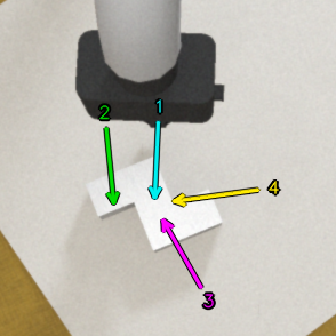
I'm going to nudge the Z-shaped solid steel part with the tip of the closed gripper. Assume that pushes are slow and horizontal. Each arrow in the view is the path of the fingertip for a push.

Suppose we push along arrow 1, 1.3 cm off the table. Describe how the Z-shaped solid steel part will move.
It slides along with almost no turn.
